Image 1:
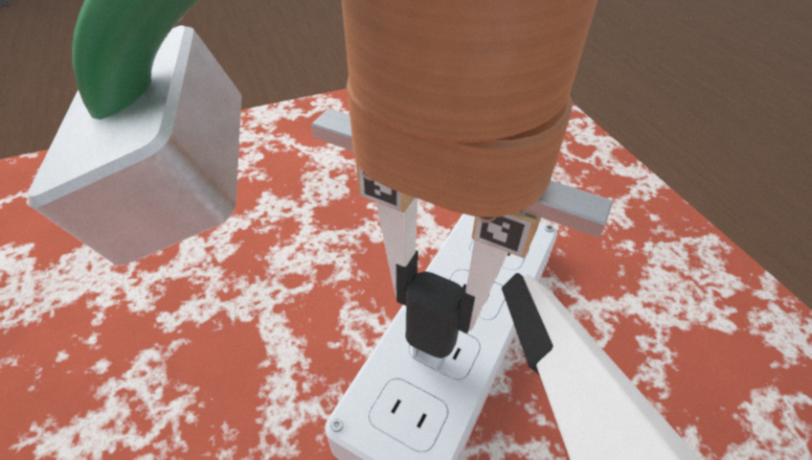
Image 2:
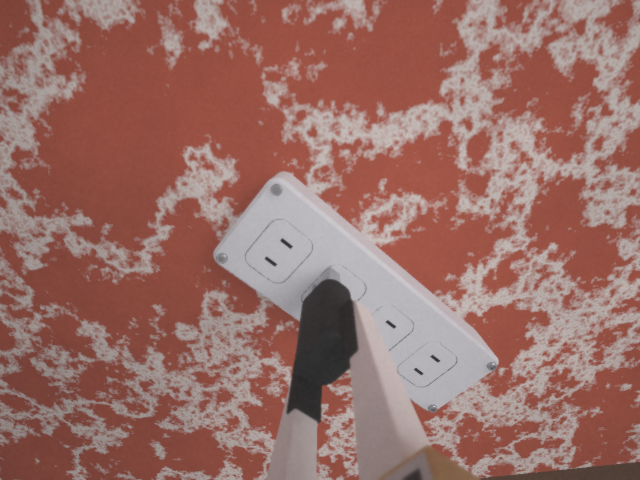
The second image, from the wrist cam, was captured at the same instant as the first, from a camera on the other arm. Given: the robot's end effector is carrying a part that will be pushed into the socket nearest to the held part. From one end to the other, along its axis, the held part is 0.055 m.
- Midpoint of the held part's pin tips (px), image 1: (428, 358)
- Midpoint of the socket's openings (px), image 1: (444, 347)
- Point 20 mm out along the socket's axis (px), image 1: (447, 325)
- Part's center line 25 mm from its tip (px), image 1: (431, 331)
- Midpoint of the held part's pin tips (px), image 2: (325, 279)
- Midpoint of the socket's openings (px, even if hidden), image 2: (333, 294)
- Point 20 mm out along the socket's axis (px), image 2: (334, 317)
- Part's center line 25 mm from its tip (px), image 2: (326, 307)
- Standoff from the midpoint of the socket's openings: 0.0001 m
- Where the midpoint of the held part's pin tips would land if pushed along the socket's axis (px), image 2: (325, 279)
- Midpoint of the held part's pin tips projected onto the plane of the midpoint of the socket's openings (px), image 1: (428, 358)

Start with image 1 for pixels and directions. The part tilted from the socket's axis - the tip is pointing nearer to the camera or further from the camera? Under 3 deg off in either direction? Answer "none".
none

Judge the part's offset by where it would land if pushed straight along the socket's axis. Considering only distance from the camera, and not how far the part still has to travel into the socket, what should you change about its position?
Move it farther from the camera

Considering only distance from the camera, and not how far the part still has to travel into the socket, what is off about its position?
It is too close to the camera
